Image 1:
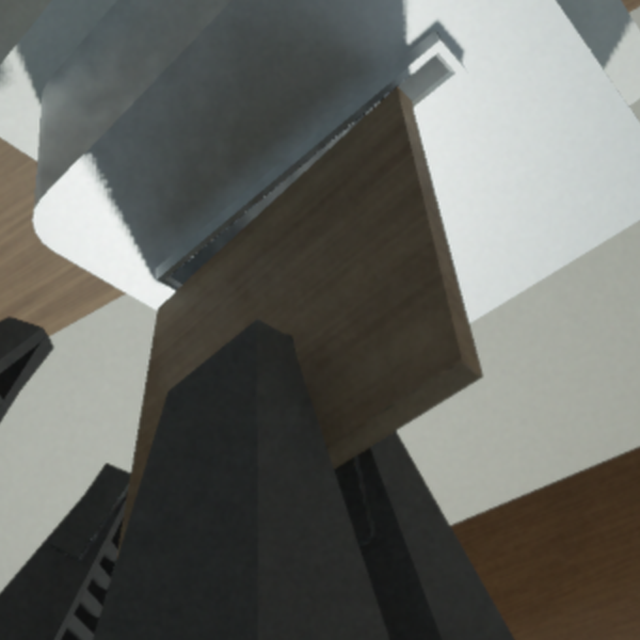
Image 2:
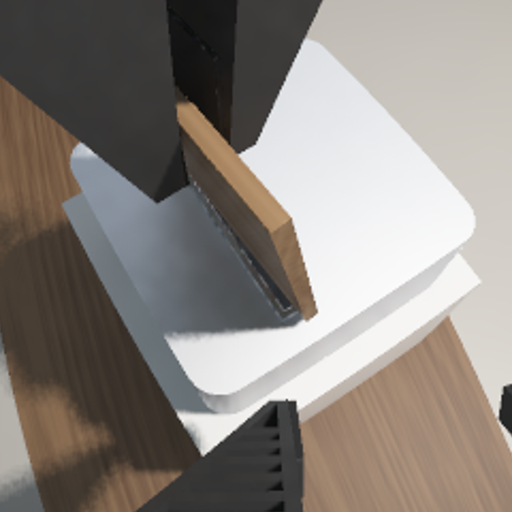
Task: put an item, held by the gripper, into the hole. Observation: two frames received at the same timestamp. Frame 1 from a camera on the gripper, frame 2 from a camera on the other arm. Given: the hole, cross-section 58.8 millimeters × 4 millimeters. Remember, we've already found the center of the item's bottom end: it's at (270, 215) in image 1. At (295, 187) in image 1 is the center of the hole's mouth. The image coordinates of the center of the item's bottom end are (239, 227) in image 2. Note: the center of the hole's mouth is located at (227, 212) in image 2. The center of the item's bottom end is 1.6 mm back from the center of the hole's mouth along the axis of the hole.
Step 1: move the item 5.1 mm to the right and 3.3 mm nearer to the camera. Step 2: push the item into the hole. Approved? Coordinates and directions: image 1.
Not yet. Swing the item's tail end 6° to the right and 9° further from the camera, pivoting on its leading end. Roll it 3° clockwise, as seen from its tail end. Then make that move, and guide it straight in.
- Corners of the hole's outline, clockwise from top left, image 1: (169, 278), (436, 57), (450, 73), (185, 288)
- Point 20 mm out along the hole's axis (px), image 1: (314, 270)
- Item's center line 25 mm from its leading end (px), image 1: (269, 307)
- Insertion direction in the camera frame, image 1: [-0.09, -0.80, 0.60]
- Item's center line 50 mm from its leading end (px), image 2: (182, 122)
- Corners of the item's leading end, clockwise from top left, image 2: (172, 154), (183, 146), (318, 313), (306, 322)
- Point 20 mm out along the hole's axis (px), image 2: (222, 169)
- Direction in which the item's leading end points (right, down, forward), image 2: [0.15, 0.29, 0.94]
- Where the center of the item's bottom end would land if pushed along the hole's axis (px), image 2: (239, 230)
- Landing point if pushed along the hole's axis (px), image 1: (269, 209)
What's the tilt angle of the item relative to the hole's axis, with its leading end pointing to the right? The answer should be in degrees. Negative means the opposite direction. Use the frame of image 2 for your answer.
10
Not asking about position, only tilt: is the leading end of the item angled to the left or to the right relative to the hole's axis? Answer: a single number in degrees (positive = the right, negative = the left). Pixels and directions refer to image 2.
10
